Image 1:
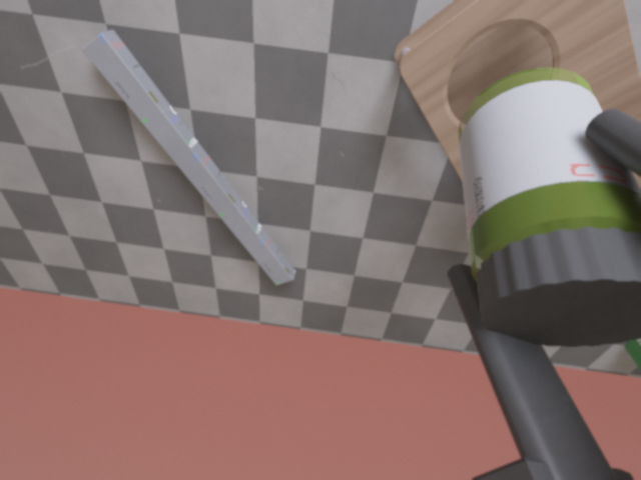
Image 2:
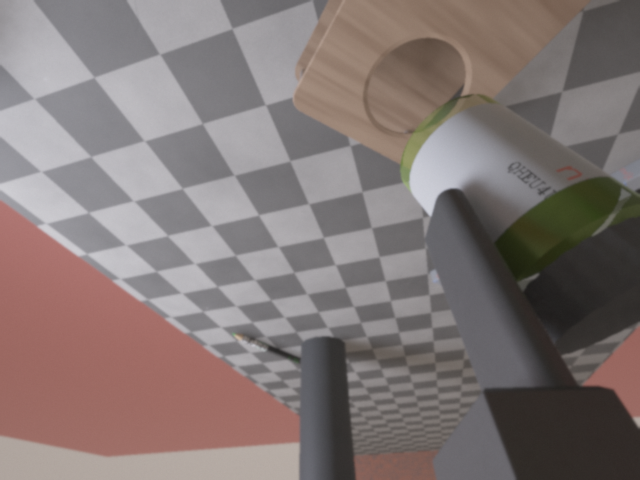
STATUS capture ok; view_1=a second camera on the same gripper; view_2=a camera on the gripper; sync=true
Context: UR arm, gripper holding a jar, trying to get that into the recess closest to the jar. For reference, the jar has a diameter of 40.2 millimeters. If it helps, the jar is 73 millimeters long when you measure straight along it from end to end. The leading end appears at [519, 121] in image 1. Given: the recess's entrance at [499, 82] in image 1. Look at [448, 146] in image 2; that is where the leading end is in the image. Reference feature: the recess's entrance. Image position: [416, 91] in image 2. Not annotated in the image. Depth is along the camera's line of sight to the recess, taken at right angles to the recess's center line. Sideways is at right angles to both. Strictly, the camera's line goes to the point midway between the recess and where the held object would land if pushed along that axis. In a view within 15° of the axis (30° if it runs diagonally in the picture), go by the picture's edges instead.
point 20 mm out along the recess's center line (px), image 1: [515, 96]
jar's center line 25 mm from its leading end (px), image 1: [533, 172]
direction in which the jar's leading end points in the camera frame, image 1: [0.16, -0.82, 0.55]
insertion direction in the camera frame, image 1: [0.10, -0.62, 0.78]
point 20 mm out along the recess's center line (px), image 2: [426, 115]
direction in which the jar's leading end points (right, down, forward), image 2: [-0.31, -0.69, 0.65]
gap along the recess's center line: 38.3 mm
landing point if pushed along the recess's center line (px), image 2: [425, 96]
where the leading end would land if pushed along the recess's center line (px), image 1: [488, 90]

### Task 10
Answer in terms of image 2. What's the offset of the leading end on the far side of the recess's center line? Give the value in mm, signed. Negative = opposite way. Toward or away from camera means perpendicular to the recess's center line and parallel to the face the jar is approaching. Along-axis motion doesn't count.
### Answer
4.1

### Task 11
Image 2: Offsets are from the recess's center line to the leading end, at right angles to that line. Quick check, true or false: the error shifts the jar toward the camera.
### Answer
False

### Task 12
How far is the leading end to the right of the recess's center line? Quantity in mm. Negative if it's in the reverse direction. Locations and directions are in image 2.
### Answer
2.6

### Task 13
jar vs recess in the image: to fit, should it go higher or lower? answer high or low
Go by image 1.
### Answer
high

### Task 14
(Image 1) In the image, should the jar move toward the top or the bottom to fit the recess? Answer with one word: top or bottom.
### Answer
top

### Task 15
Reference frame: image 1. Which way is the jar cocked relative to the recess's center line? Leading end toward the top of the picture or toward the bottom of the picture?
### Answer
up

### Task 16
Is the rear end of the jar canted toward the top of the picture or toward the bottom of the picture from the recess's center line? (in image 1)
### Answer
down
